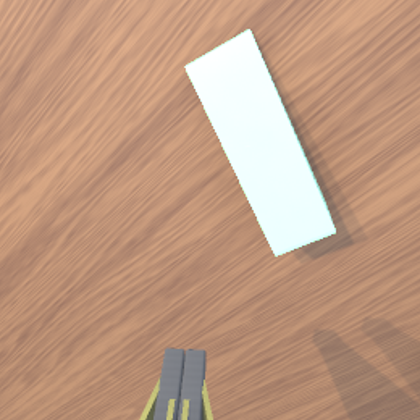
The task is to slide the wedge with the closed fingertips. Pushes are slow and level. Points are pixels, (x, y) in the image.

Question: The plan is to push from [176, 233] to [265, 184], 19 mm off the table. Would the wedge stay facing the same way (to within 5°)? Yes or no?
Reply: Yes

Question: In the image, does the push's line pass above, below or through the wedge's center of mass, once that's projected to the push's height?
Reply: Through it

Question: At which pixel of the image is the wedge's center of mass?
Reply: [274, 170]

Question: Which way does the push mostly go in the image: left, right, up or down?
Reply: right
